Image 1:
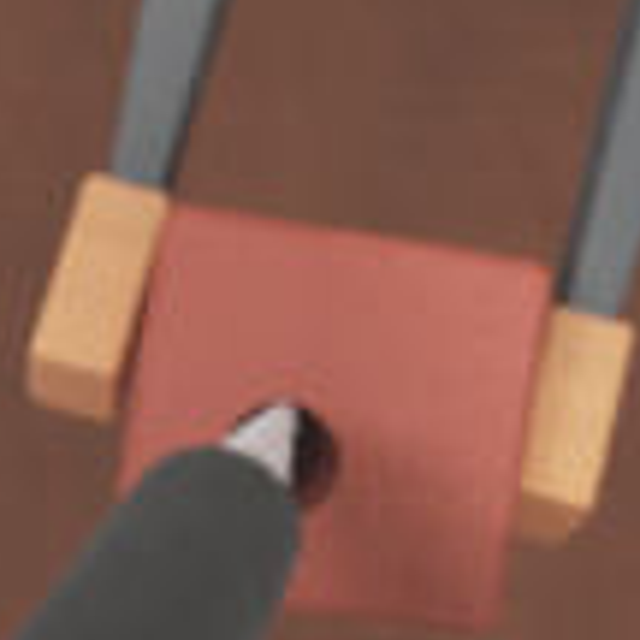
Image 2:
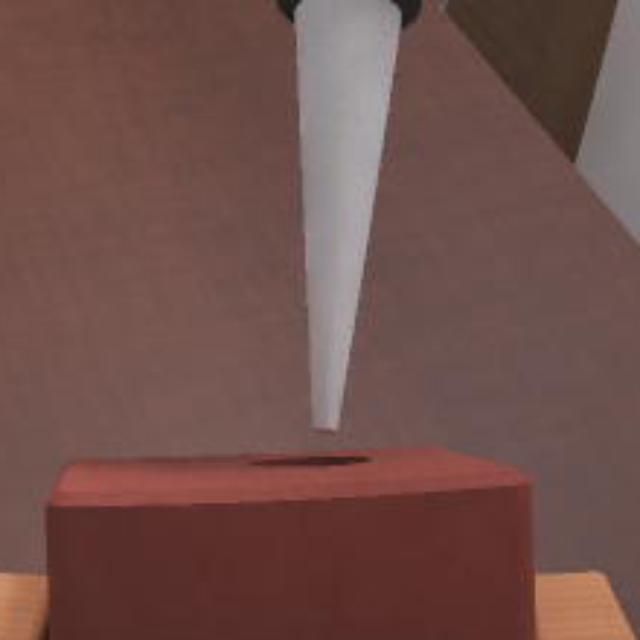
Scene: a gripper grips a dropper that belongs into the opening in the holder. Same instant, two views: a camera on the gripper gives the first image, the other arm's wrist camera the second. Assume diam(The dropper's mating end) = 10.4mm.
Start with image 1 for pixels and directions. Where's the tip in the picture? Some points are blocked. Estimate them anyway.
x=282, y=415
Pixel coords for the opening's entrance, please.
x=281, y=461
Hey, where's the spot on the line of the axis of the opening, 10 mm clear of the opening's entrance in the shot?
x=284, y=466
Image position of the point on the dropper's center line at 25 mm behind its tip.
x=242, y=481
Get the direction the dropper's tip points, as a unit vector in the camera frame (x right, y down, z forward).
[0.02, -0.20, 0.98]
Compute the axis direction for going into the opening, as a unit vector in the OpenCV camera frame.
[-0.14, -0.01, 0.99]
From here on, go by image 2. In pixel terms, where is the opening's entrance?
x=311, y=461
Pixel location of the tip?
x=324, y=430
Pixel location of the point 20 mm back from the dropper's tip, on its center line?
x=337, y=216
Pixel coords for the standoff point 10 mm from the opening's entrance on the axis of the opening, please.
x=307, y=353
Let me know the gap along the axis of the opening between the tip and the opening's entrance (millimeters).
3.1
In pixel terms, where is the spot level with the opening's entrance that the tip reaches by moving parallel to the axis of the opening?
x=326, y=465
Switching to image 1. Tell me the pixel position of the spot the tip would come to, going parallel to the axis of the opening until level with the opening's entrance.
x=281, y=414
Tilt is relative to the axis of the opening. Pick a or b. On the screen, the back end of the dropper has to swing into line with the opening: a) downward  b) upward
b
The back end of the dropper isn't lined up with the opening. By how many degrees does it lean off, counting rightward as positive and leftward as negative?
-9°
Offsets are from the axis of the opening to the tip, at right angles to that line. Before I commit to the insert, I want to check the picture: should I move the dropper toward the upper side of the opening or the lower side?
Move it toward the lower side in the picture.
